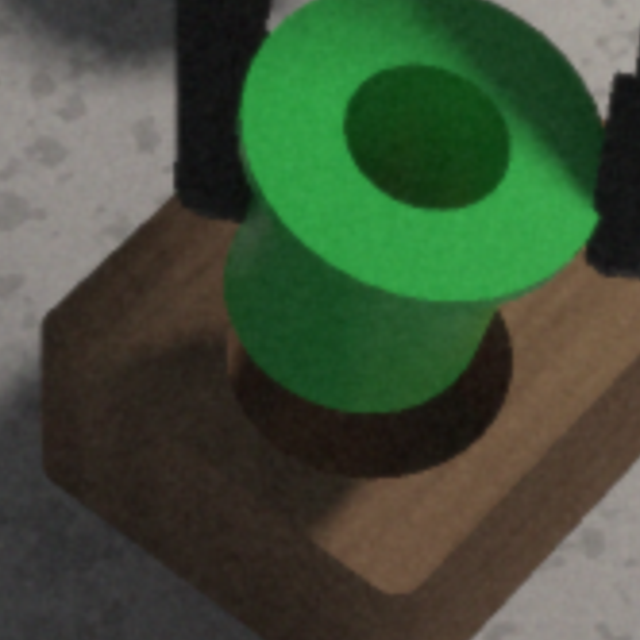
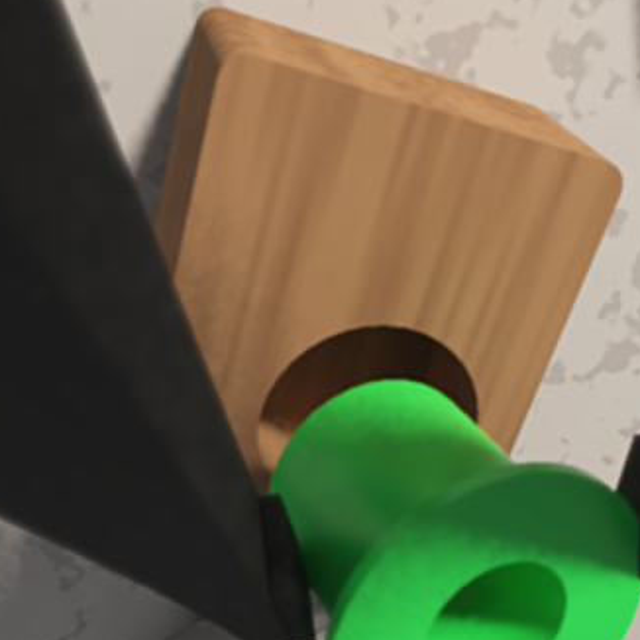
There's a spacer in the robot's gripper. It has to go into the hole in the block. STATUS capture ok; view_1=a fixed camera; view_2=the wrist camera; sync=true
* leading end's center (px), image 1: (353, 295)
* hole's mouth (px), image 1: (370, 356)
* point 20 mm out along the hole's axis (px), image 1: (380, 252)
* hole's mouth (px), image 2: (370, 429)
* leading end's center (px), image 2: (373, 482)
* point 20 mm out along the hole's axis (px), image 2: (407, 513)
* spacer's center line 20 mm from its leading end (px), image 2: (445, 568)
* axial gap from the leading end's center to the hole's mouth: 11 mm
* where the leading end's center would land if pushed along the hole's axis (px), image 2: (354, 436)
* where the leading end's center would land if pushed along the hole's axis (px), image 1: (348, 354)

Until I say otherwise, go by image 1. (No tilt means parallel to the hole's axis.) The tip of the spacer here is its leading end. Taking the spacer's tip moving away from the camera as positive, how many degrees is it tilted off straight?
2°

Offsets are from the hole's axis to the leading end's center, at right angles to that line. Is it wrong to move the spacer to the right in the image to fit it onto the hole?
No

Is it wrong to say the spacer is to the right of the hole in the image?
Yes
